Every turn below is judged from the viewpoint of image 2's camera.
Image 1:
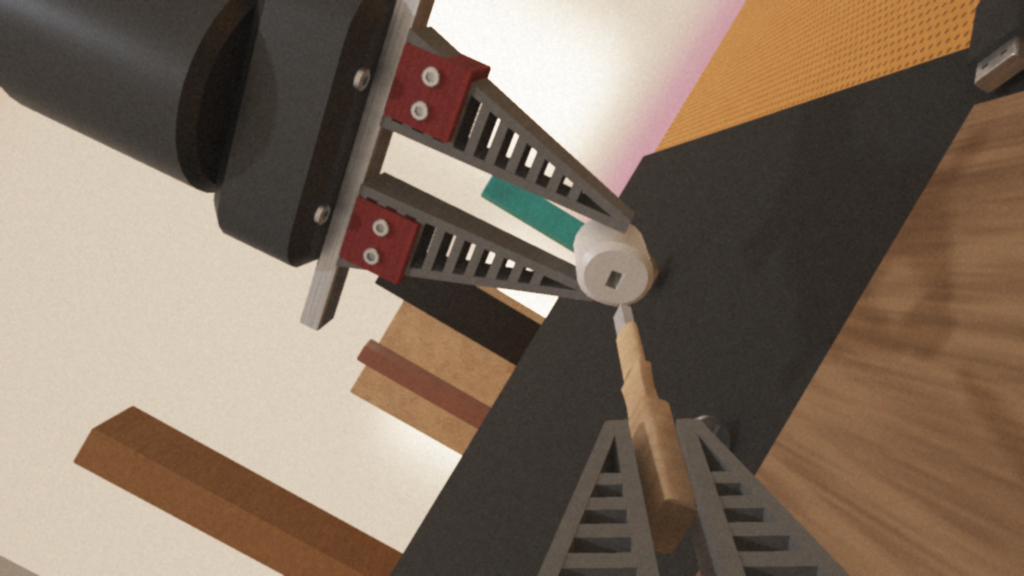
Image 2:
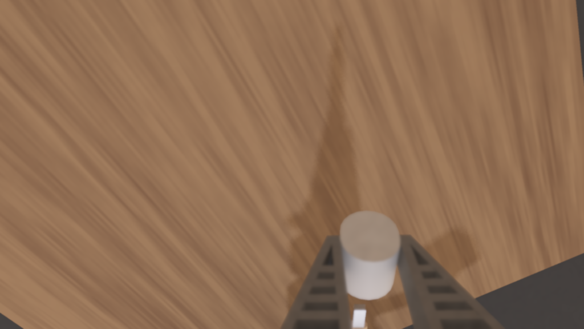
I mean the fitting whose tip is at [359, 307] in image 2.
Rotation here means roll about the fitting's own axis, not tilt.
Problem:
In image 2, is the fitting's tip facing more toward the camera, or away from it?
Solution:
Toward
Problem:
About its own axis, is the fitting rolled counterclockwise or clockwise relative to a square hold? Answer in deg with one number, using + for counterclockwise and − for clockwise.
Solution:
23
